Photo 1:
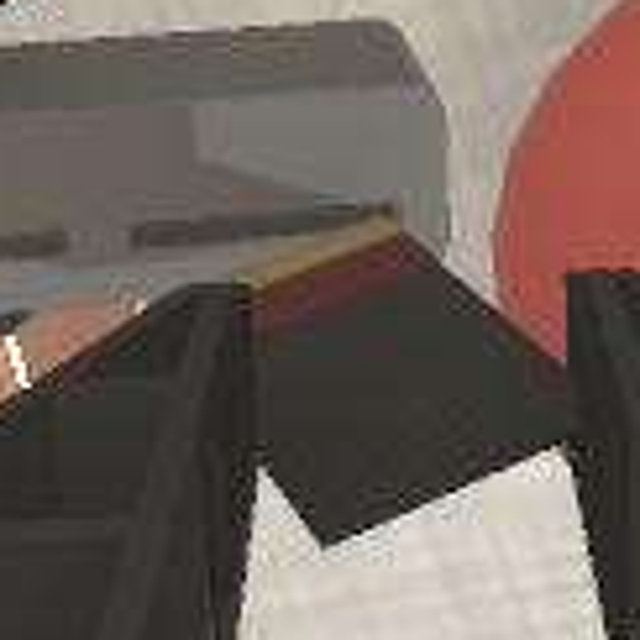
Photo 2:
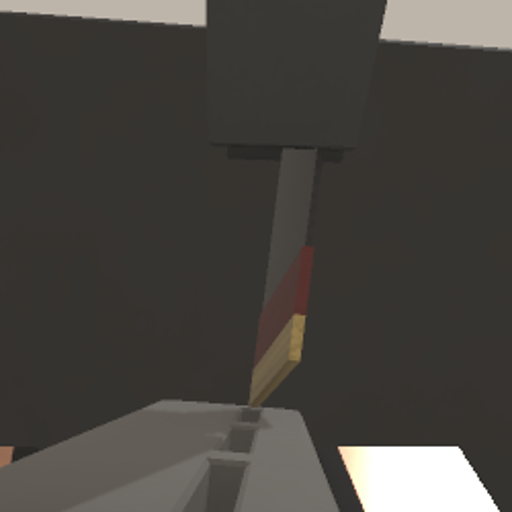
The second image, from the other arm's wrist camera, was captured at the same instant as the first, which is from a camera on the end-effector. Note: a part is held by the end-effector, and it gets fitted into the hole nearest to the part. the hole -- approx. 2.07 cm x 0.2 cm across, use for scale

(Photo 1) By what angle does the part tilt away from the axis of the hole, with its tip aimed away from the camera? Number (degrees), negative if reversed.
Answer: -3

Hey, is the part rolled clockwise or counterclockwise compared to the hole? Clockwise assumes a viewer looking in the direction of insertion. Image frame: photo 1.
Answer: counterclockwise

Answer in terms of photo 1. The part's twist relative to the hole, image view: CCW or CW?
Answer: CCW

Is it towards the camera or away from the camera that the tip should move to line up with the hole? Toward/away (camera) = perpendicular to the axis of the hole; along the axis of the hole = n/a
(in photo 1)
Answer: towards

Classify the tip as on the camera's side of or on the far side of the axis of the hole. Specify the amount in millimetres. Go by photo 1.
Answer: 1.8 mm to the far side

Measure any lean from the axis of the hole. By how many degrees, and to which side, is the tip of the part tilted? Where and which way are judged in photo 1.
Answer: 16° to the left

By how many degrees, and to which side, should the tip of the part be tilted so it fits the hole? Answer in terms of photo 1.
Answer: 16° to the right

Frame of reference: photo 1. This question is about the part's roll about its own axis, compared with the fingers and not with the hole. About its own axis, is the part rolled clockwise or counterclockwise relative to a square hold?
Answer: counterclockwise
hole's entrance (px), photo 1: (265, 226)
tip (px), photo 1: (268, 263)
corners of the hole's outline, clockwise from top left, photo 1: (128, 226), (397, 203), (398, 227), (131, 250)
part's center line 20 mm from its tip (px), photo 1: (373, 372)
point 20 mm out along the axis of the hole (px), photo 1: (286, 337)
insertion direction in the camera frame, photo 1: [-0.14, -0.30, 0.94]
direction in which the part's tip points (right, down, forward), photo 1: [-0.41, -0.28, 0.87]
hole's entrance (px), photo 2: (249, 414)
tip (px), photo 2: (271, 386)
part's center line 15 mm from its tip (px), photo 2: (290, 234)
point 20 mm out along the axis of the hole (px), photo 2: (272, 196)
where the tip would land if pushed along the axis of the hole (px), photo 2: (268, 415)
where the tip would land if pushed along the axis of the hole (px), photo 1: (265, 249)

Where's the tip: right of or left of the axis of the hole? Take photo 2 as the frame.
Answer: right

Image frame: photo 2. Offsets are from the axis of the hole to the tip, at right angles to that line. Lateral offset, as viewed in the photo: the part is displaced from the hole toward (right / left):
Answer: Right
